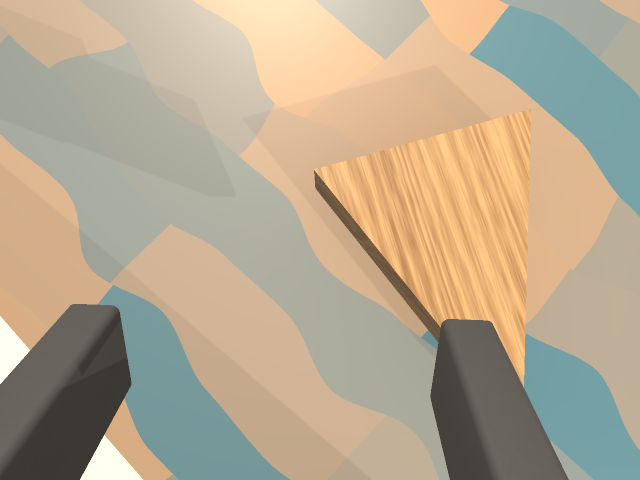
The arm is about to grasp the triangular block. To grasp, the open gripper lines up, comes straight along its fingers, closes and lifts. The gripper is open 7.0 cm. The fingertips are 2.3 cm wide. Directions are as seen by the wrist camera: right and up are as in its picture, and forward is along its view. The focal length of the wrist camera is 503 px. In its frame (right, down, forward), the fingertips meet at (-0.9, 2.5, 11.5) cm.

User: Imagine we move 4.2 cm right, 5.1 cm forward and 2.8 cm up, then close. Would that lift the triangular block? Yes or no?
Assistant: Yes

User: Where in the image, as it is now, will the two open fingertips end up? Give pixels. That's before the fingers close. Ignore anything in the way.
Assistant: (312, 227) and (525, 235)

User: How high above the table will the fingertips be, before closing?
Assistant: 1.3 cm

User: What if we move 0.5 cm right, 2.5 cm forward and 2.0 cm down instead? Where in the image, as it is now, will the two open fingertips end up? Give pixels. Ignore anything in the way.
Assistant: (179, 396) and (431, 407)

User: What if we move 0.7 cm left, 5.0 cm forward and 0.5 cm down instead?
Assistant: (165, 326) and (377, 335)

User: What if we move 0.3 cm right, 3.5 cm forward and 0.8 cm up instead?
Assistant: (181, 292) and (415, 301)

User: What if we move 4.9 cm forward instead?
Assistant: (185, 313) and (400, 322)
